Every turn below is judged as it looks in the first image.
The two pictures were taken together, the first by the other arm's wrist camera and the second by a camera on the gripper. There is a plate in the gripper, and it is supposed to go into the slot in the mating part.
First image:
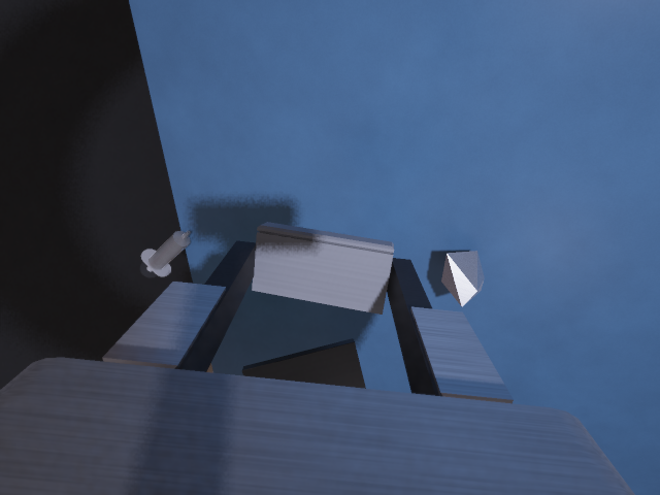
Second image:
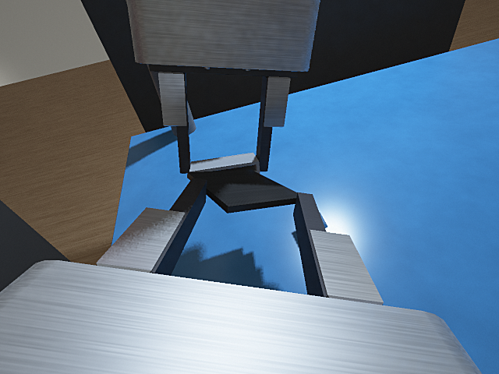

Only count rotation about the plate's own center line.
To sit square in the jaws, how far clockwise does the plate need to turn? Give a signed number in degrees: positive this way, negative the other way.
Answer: -2
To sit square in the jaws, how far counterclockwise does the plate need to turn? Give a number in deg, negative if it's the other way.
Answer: 2
